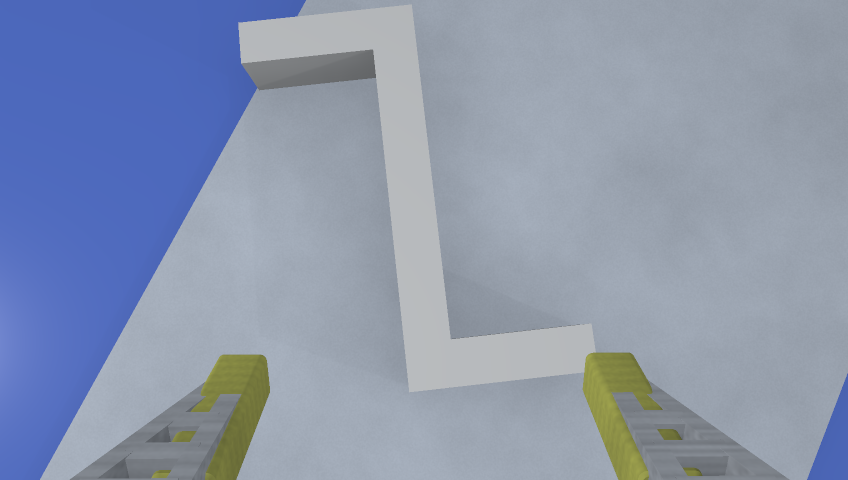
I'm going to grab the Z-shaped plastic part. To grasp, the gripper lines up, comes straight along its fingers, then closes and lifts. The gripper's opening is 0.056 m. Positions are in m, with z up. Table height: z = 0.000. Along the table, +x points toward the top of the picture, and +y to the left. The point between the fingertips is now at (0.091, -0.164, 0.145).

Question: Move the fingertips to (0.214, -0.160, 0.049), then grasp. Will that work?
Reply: No.
